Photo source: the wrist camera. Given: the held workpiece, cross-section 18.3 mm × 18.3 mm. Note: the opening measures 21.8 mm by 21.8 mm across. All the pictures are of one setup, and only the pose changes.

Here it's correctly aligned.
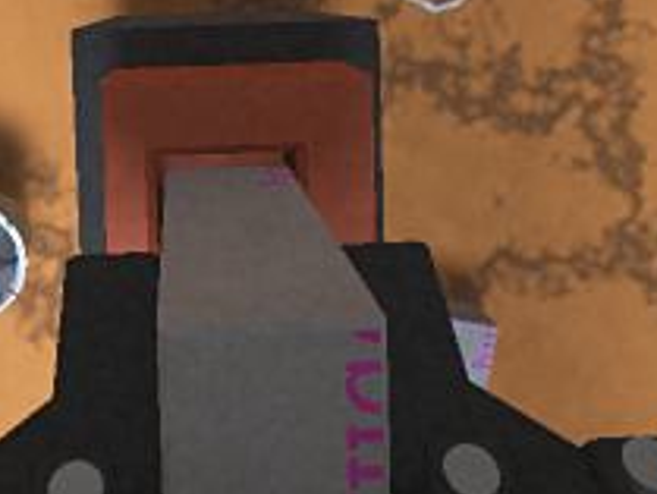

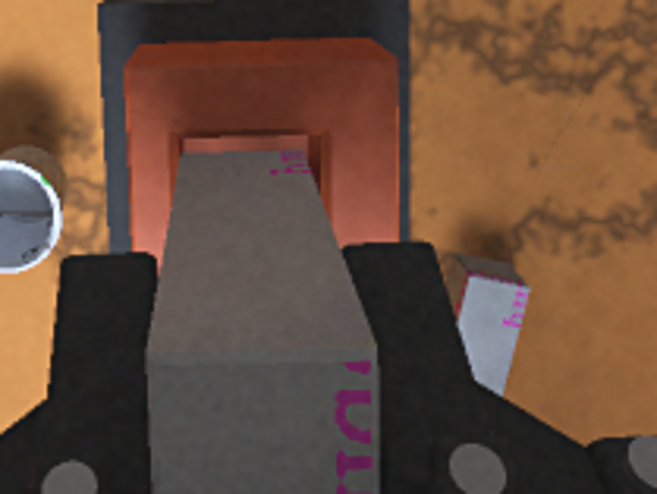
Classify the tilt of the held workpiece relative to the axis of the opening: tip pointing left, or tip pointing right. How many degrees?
0°

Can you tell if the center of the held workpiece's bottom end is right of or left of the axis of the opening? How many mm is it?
1.2 mm left

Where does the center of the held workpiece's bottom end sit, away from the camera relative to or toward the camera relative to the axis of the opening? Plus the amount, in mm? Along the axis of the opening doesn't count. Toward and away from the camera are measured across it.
0.4 mm toward

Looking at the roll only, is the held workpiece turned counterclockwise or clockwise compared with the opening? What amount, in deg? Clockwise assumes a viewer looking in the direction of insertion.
0°

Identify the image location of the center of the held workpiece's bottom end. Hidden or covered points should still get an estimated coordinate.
[243, 208]

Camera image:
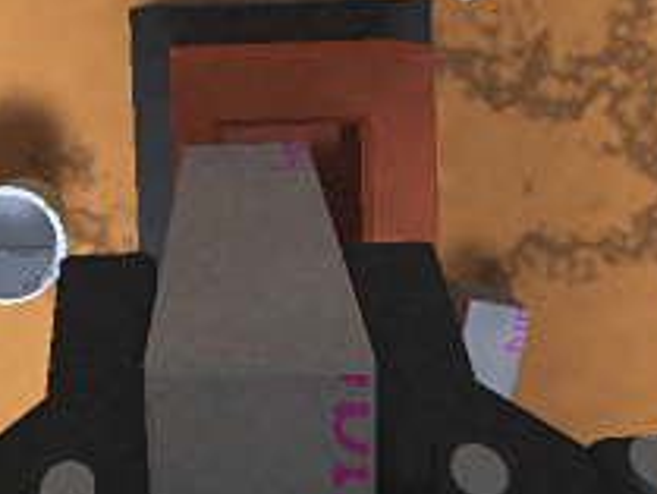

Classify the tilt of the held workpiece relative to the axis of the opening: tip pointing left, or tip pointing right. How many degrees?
3° right

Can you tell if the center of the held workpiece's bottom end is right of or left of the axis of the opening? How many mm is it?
7.7 mm left

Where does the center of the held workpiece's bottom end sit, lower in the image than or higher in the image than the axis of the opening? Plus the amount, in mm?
0.0 mm

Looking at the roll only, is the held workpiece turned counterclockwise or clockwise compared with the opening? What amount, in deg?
0°

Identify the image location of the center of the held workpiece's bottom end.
[246, 201]

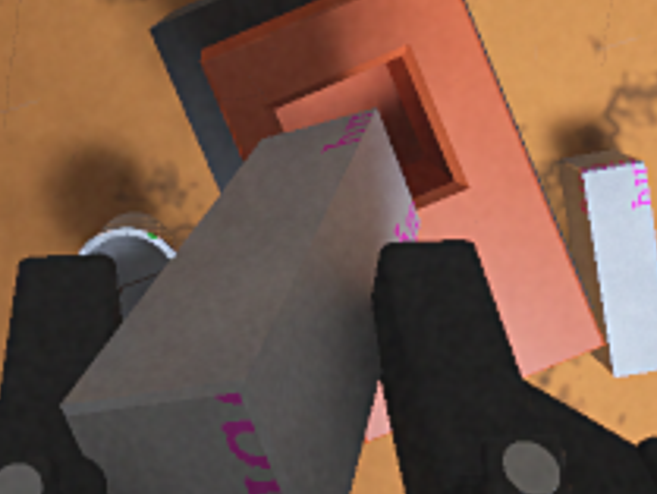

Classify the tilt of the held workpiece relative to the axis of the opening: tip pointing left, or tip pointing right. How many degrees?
20° right

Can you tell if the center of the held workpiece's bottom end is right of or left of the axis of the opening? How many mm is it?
5.1 mm left

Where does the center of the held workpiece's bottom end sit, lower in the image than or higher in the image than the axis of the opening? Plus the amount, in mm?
3.3 mm lower

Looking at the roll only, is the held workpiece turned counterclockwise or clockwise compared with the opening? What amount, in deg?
2° clockwise

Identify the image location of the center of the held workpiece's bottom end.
[340, 177]

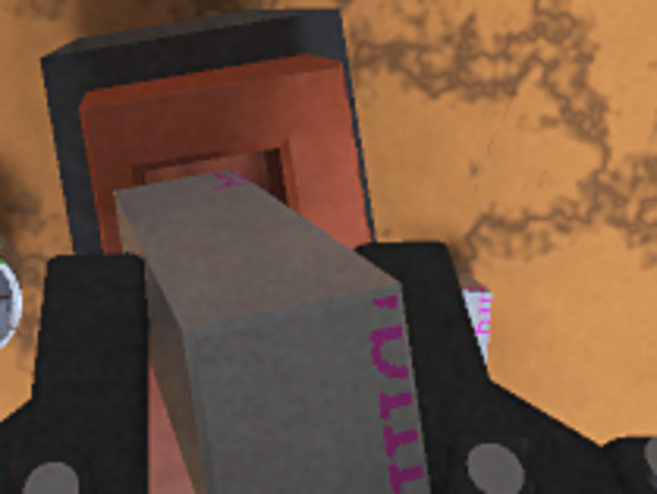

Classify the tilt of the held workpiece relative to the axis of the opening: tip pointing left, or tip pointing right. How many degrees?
6° left

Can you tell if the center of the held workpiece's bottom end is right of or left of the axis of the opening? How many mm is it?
6.4 mm left

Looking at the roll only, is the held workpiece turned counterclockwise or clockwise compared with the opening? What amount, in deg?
1° clockwise

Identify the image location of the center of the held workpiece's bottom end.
[182, 238]

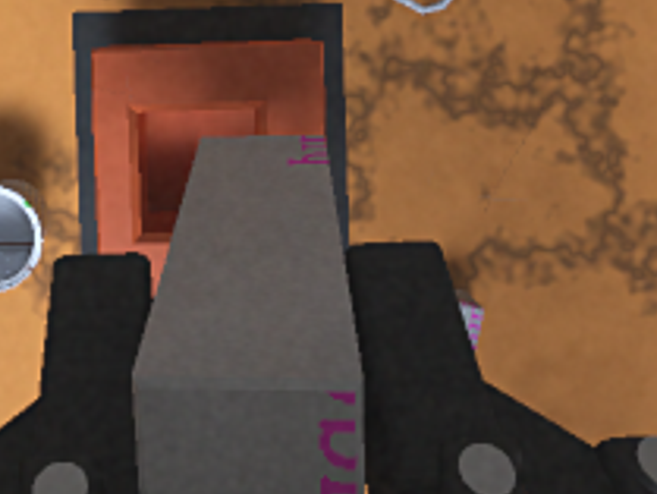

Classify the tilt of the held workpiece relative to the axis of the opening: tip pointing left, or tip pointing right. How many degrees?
4° right

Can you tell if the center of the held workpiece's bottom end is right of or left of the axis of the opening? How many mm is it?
10.2 mm right

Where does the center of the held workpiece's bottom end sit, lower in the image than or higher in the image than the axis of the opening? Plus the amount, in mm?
0.7 mm higher

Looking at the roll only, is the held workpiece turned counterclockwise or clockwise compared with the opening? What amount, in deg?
0°

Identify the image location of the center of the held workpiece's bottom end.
[264, 192]

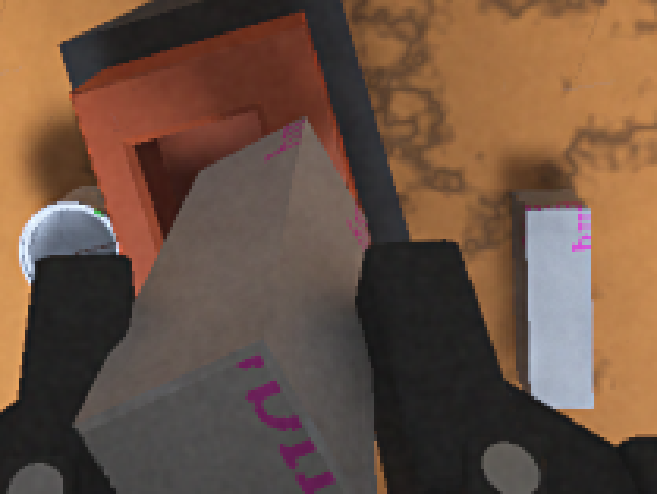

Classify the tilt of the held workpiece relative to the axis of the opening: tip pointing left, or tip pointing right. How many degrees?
2° right

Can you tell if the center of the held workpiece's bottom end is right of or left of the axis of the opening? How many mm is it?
11.1 mm right

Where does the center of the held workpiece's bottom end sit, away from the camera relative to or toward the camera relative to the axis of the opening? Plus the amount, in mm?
6.1 mm toward

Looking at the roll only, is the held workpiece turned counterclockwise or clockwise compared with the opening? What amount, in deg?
13° counterclockwise

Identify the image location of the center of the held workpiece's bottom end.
[282, 194]

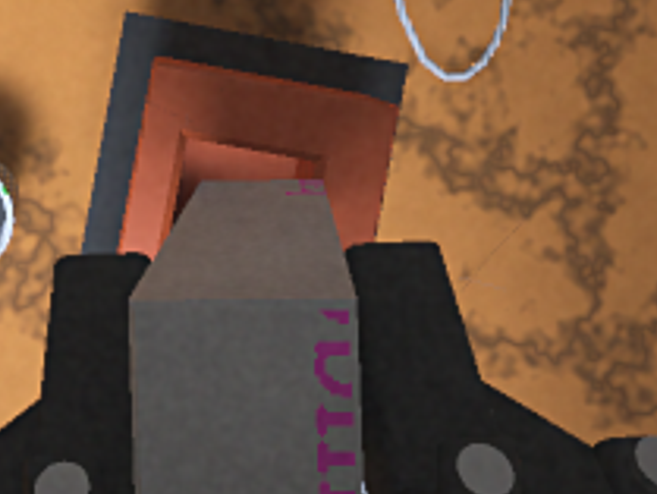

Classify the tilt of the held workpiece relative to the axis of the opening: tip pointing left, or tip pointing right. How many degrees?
7° right

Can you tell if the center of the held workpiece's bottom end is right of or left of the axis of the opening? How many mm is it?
2.7 mm right

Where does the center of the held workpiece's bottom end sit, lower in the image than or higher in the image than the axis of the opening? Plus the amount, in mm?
1.3 mm lower

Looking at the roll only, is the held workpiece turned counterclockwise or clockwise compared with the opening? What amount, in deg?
13° counterclockwise

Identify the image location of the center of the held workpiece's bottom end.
[263, 239]
